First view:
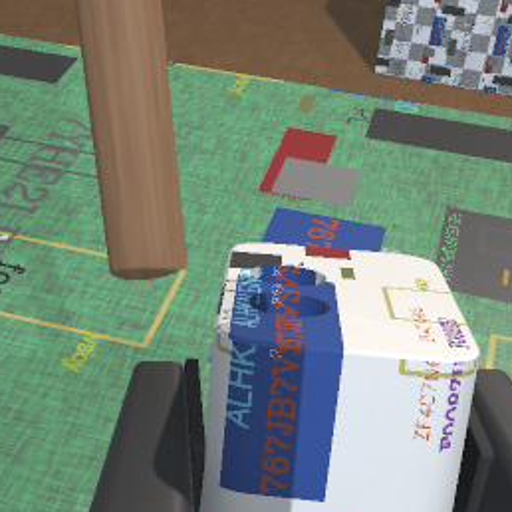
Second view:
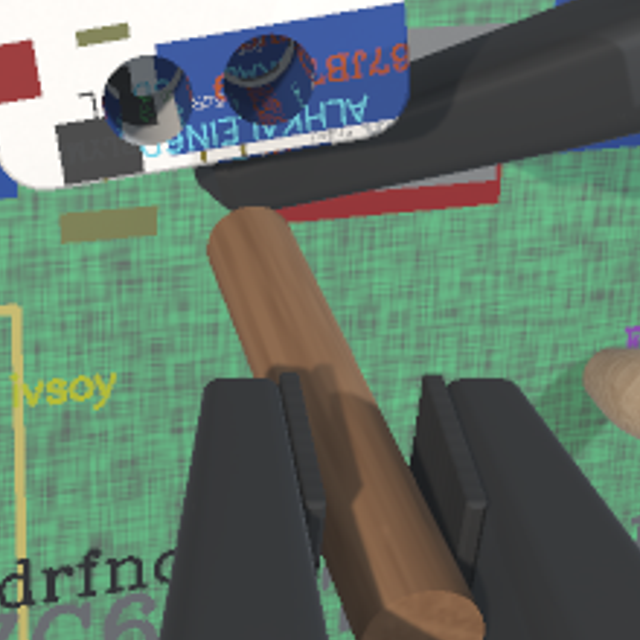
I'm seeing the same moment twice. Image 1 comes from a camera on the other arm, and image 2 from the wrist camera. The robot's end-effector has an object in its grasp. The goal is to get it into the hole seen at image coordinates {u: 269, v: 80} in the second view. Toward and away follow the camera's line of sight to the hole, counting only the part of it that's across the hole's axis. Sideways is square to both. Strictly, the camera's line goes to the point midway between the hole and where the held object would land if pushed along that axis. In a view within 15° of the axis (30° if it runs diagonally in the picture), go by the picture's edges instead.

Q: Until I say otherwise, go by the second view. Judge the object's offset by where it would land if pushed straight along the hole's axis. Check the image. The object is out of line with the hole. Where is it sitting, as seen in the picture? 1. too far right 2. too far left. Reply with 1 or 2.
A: 2

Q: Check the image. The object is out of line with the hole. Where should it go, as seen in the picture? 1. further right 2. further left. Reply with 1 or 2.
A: 1

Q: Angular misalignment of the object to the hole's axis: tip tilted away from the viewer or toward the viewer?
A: Toward

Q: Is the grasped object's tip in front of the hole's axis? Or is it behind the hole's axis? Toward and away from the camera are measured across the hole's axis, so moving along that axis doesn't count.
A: Behind

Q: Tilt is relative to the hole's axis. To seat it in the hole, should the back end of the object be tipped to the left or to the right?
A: left

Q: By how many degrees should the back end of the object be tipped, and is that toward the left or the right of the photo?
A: 2.5°, toward the left.

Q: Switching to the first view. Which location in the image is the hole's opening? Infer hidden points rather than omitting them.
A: [288, 304]

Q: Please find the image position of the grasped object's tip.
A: [148, 266]

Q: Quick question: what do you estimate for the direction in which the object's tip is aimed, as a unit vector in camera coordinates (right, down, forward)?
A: [0.12, 0.91, 0.41]

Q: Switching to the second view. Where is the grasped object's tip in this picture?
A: [249, 245]

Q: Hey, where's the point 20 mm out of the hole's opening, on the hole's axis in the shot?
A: [290, 124]

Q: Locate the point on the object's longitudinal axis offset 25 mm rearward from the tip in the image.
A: [296, 351]

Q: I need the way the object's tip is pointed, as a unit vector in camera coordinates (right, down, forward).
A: [-0.09, -0.55, 0.83]

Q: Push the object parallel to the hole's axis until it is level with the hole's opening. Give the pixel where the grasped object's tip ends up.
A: [247, 239]

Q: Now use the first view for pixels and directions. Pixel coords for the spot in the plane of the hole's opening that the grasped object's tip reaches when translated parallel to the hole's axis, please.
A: [147, 281]
